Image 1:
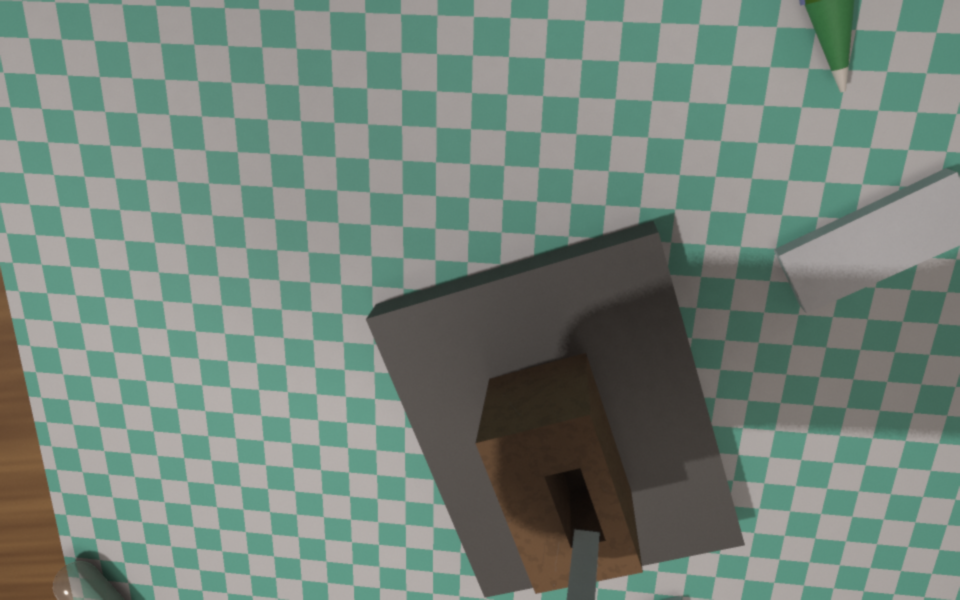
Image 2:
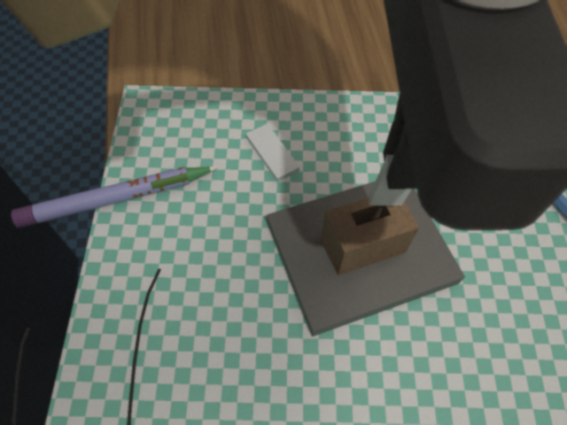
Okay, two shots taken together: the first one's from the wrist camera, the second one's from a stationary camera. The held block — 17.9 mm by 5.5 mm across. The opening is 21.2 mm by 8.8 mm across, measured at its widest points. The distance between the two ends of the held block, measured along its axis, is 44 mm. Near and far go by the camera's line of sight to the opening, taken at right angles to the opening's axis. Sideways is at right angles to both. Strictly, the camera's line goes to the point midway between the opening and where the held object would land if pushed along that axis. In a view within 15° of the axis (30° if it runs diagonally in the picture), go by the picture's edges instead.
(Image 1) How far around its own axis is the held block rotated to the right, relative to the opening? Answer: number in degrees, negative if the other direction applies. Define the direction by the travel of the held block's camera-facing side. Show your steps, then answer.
Across its leading end, its midline runs from (573, 560) to (597, 563)
Matched to the opening, that would run from (573, 563) to (597, 560)
So it's rolled about 19° to the right
Answer: 19
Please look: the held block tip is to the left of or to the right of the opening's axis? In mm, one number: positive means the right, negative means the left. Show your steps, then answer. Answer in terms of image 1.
Leading end at (585, 562), opening at (575, 509)
Gap along the axis ≈ 10.6 mm
Pushed straight in, it lands at (584, 531)
Its miss has a component of 7.9 px to the right
Scale that way ≈ 4.23 px/mm
Offset = 7.9 / 4.23 = 1.9 mm
Answer: 1.9
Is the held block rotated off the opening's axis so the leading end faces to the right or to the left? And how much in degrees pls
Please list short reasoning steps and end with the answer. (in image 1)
Leading end at (585, 562)
10 mm back along its center line: (582, 595)
If it were straight, that would be at (586, 594)
The difference has a component of 4.3 px to the left
At about 4.73 px/mm, that's 4.3 / 4.73 = 0.9 mm
Its rear end leans asin(0.9 / 10) = 5° that way, so its leading end points to the right
Answer: Right, 5°
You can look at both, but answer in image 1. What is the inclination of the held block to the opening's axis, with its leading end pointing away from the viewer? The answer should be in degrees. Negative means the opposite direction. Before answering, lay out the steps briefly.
Leading end at (585, 562)
10 mm back along its center line: (582, 595)
If it were straight, that would be at (586, 594)
The difference has a component of 0.8 px away from the viewer
At about 3.72 px/mm, that's 0.8 / 3.72 = 0.2 mm
Its rear end leans asin(0.2 / 10) = 1° that way, so its leading end points toward the viewer
Answer: -1
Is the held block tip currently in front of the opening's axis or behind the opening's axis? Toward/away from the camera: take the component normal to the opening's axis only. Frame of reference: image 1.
Behind
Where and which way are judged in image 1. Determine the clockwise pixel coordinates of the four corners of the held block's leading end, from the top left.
(574, 528), (599, 531), (595, 594), (571, 591)
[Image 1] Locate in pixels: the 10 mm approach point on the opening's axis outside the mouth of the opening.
(576, 537)
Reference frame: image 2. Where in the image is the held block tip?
(385, 200)
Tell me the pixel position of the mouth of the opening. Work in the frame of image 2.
(370, 214)
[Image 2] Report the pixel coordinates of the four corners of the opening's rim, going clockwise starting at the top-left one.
(350, 213), (384, 202), (391, 215), (356, 226)
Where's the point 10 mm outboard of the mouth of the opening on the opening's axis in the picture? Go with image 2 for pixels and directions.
(373, 205)
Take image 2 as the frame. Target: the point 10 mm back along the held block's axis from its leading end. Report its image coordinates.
(389, 192)
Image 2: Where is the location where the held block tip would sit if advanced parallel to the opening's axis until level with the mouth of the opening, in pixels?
(381, 210)
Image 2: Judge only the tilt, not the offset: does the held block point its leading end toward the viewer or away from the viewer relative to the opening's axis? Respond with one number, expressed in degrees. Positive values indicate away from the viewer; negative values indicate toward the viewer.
4
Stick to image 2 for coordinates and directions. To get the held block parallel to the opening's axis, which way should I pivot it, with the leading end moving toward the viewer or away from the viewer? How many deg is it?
Toward, 4°
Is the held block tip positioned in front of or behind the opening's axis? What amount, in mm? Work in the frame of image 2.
Behind, 4.6 mm
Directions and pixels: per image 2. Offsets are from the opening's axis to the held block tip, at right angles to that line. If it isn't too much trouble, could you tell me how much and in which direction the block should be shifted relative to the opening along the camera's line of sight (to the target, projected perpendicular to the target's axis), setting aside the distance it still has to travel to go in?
4.6 mm toward the camera
